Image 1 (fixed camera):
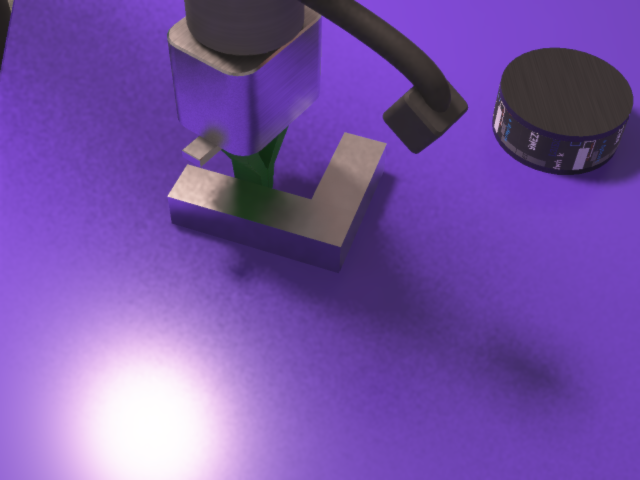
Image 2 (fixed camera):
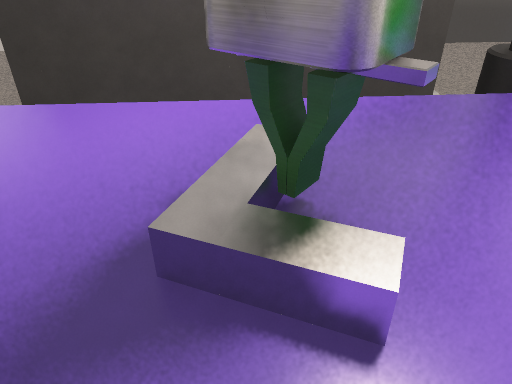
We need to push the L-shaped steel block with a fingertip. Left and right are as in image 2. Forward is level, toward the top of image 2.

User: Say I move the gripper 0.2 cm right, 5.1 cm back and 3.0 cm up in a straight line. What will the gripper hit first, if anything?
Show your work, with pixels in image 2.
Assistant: Path of the gripper's tip: [299, 185] to [324, 186]
Height above the table: 1.3 cm to 4.2 cm
Nothing is in the way.
Answer: Nothing
